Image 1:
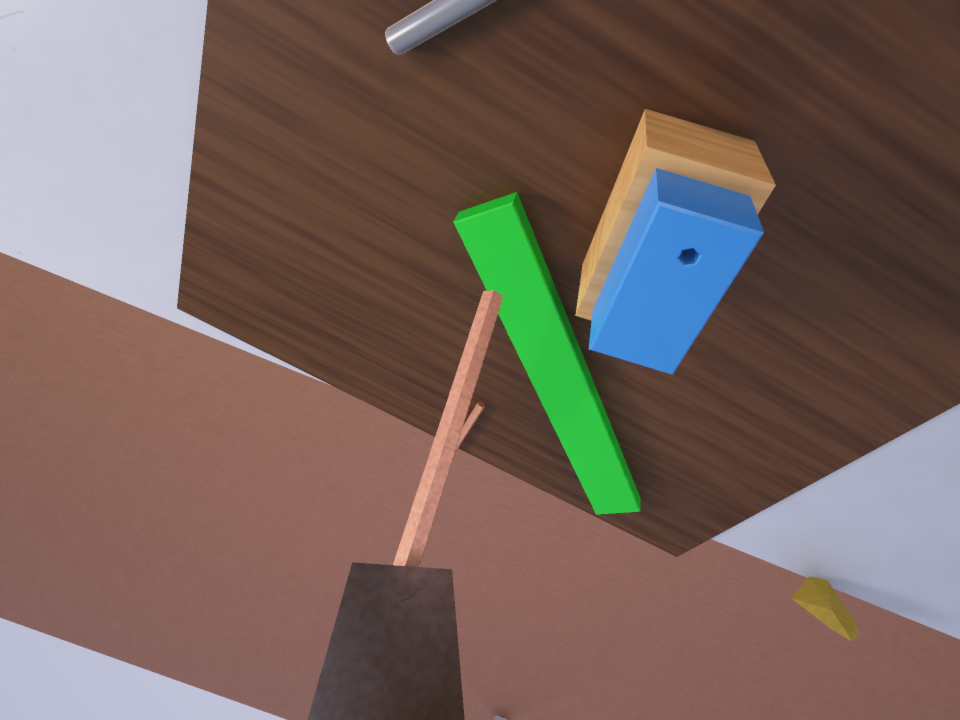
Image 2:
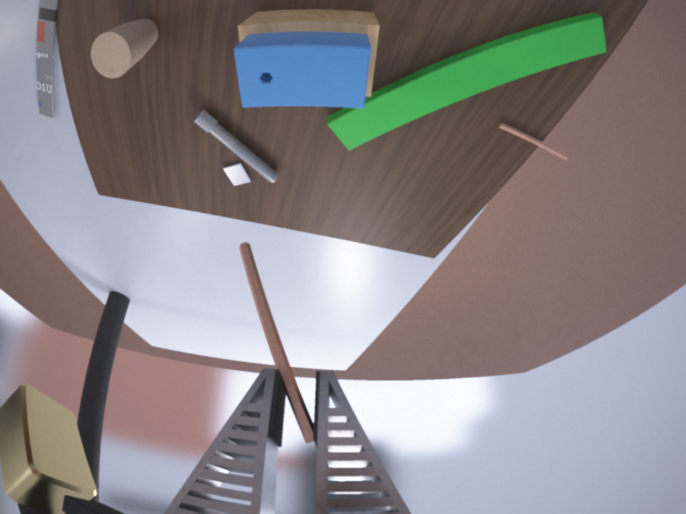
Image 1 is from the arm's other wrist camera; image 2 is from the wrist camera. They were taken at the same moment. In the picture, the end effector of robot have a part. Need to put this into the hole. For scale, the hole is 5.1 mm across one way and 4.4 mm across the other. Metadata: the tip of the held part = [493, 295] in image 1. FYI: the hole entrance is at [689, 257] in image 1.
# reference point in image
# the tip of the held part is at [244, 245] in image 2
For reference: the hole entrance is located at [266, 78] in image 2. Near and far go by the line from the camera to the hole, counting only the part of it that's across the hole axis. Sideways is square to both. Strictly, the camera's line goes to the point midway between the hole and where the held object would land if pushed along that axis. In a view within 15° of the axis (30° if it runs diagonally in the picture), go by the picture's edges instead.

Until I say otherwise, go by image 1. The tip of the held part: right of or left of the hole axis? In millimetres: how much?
Left, 40.9 mm
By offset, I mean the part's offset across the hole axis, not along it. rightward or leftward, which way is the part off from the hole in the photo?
leftward
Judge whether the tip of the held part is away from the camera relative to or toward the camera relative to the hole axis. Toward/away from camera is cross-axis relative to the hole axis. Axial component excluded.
Toward
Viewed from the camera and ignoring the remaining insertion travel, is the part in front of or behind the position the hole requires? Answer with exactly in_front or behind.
in_front
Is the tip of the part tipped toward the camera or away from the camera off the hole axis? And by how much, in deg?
Toward, 23°
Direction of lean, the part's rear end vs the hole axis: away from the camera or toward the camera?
Away
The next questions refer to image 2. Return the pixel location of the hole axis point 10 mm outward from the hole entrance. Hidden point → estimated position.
[260, 88]
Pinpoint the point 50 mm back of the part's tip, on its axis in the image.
[285, 372]
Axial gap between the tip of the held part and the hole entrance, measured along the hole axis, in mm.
47.4 mm
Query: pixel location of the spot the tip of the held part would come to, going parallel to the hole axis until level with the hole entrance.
[265, 164]
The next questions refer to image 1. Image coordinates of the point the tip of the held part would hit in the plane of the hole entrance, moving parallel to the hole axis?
[529, 191]
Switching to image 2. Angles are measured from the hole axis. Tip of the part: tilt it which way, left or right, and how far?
22° to the right
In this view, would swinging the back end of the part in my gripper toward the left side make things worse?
No
